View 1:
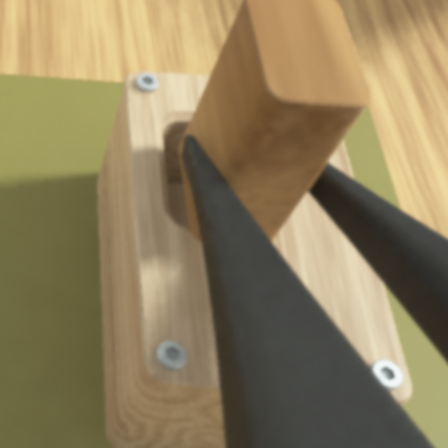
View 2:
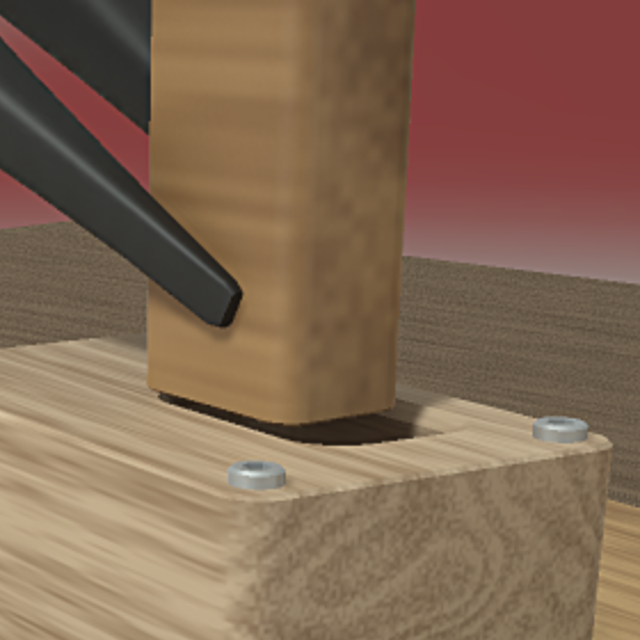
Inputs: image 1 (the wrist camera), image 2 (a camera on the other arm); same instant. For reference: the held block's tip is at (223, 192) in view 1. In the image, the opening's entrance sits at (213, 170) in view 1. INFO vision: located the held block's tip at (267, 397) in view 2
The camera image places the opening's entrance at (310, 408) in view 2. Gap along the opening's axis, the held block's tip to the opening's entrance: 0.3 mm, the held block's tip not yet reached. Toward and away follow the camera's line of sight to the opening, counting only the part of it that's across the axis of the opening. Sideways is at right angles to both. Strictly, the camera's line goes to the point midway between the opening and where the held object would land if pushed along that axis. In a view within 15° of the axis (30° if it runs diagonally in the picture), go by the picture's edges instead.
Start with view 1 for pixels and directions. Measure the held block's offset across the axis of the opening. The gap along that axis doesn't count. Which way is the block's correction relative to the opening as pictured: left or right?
Left

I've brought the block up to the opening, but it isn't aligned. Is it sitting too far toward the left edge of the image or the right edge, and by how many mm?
The right edge, 4.2 mm

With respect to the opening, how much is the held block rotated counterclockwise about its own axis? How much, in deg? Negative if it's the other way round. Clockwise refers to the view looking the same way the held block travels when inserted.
1

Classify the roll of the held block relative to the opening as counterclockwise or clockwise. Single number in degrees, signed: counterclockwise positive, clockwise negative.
1

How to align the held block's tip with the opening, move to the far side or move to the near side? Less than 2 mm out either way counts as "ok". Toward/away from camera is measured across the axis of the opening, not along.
far side

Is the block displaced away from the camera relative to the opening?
No

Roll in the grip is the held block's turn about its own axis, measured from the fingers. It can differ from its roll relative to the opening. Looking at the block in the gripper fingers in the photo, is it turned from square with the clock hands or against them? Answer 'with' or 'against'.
with

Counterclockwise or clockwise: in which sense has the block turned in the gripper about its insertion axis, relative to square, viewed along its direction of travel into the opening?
Clockwise

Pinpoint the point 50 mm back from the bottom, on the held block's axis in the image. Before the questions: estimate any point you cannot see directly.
(302, 47)

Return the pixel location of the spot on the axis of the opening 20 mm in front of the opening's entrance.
(238, 119)

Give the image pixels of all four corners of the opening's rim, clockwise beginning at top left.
(162, 114), (250, 121), (271, 232), (173, 224)

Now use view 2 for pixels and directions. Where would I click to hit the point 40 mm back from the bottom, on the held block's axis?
(277, 67)

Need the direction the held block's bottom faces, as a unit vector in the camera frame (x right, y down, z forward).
[0.03, 0.95, 0.32]

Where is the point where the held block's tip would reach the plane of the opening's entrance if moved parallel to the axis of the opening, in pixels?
(267, 399)

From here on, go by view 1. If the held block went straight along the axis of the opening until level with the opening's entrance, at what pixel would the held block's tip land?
(222, 193)

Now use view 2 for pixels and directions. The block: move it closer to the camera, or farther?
Closer

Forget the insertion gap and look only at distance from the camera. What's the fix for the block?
Move it toward the camera.
